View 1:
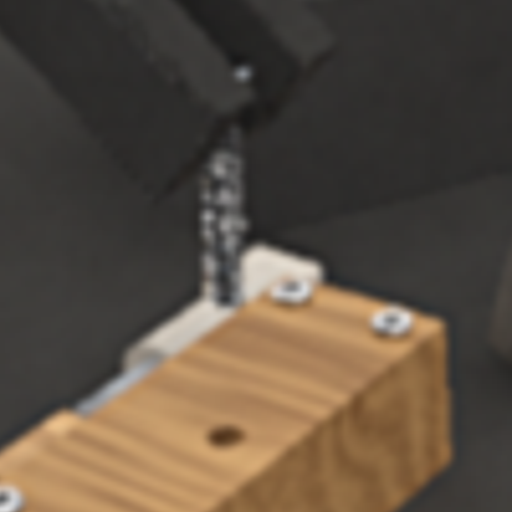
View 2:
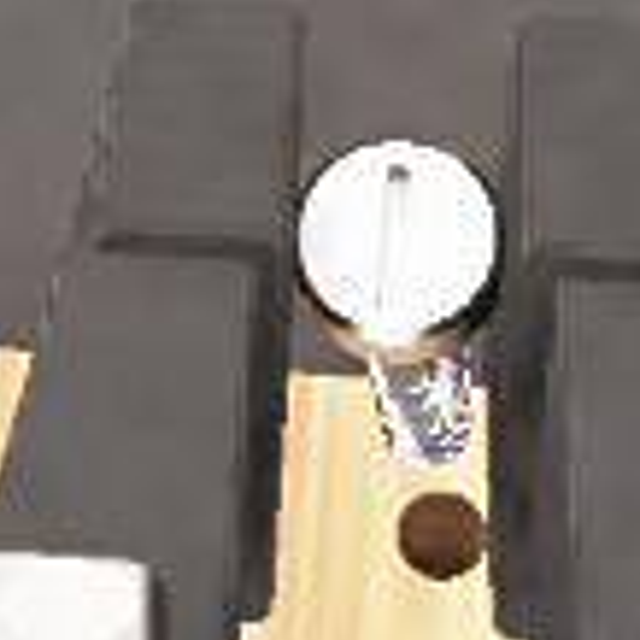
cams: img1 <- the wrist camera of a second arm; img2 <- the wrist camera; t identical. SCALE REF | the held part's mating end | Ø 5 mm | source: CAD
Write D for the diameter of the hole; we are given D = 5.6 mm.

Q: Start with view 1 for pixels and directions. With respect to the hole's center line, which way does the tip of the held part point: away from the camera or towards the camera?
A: towards

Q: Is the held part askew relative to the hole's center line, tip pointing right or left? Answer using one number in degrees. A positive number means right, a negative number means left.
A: -3.4

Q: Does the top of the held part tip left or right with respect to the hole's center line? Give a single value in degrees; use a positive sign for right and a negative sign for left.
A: 3.4

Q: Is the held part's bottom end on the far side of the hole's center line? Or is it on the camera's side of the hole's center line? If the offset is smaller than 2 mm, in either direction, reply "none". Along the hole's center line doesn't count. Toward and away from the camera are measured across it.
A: none

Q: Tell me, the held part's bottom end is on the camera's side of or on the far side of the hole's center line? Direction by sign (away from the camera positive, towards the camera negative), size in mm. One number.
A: 1
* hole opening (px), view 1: [225, 437]
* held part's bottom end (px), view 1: [227, 303]
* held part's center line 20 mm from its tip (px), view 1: [221, 166]
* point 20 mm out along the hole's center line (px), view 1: [211, 315]
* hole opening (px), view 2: [442, 535]
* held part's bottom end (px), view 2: [427, 425]
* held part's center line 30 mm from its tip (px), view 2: [400, 263]
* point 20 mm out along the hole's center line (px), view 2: [461, 459]
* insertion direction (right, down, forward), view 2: [0.05, 0.32, 0.95]
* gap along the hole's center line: 21 mm
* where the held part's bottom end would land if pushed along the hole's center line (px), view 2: [410, 509]
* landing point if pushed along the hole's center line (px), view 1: [242, 433]

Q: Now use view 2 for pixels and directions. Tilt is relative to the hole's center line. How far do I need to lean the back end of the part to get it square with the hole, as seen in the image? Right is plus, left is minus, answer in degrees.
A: 5.0°

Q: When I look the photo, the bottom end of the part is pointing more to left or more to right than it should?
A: right

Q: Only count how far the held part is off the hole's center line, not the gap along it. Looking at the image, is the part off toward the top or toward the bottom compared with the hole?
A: It's off toward the top of the image.

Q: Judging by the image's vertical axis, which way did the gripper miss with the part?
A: Up
